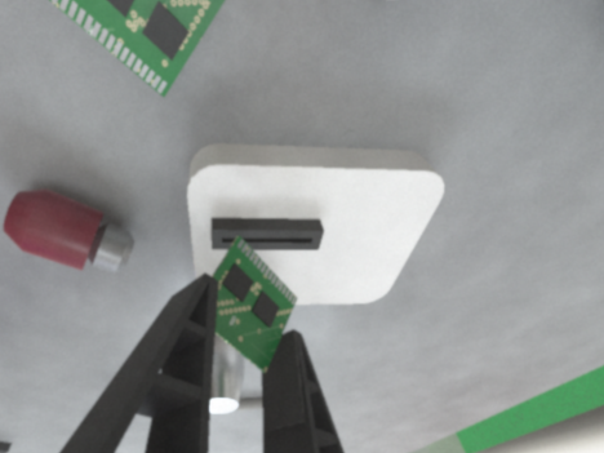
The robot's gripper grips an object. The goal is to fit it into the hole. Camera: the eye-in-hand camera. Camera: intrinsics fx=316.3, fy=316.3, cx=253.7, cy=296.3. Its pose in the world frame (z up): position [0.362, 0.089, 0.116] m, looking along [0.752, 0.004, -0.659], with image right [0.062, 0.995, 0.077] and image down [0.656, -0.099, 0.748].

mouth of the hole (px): (267, 240)
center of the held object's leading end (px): (269, 268)
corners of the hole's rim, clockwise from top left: (221, 237), (312, 238), (311, 243), (221, 242)
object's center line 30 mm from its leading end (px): (232, 339)
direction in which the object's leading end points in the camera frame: [0.40, -0.77, 0.50]
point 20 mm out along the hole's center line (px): (274, 278)
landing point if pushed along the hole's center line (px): (266, 248)
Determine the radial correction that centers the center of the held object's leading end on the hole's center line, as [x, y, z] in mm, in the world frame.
[-3.7, 0.8, 0.0]
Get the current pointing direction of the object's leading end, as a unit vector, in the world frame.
[-0.10, 0.48, -0.87]
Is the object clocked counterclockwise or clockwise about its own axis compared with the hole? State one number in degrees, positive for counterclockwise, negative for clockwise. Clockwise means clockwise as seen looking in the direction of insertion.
-42.9
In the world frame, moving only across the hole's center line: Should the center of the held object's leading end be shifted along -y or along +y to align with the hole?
+y
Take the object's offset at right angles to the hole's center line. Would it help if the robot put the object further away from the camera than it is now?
No
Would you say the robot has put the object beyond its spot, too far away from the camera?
Yes
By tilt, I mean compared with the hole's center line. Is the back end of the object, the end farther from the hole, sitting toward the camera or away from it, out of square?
Away from it
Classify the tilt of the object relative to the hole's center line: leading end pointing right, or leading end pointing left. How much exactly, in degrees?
right, 28.9°
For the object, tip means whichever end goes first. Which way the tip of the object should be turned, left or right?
It should be turned to the left.
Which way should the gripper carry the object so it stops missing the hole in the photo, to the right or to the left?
It should carry it to the right.
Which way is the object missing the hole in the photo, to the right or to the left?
It's missing it to the left.
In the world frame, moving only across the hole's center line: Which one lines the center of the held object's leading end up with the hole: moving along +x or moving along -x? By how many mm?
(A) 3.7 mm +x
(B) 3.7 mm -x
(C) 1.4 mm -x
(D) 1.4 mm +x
B
